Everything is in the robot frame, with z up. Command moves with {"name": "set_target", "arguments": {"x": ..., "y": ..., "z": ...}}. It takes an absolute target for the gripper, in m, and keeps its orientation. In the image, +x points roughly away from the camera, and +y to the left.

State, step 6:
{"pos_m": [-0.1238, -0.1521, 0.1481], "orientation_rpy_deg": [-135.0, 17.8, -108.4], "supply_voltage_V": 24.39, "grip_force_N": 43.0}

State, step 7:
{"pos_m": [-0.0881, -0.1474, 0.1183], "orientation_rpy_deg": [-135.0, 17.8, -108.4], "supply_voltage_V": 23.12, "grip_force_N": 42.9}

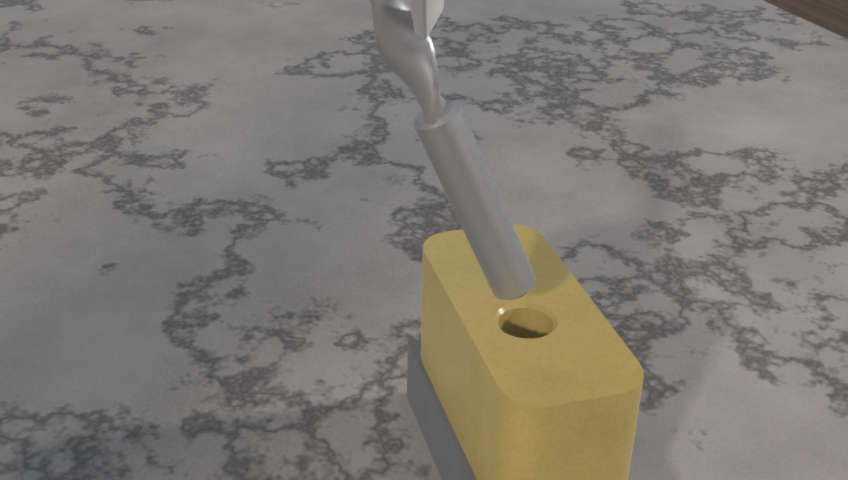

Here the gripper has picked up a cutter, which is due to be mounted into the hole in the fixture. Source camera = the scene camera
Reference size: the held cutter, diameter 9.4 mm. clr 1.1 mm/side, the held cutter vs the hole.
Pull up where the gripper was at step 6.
[-0.1238, -0.1521, 0.1481]
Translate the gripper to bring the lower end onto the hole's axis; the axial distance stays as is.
{"name": "set_target", "arguments": {"x": -0.0867, "y": -0.1502, "z": 0.1183}}
